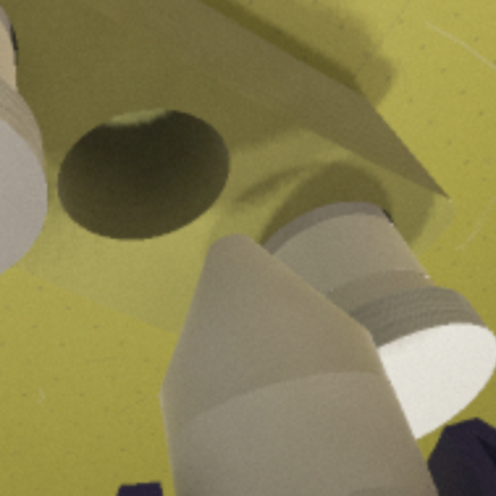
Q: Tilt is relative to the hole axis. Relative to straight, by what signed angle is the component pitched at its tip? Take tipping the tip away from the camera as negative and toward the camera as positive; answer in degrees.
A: +8°
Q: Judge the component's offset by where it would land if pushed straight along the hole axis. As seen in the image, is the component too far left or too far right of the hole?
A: Too far right
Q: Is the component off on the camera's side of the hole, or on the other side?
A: the other side
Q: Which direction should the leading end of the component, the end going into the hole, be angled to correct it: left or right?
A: left
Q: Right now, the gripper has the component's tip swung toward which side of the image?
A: Right
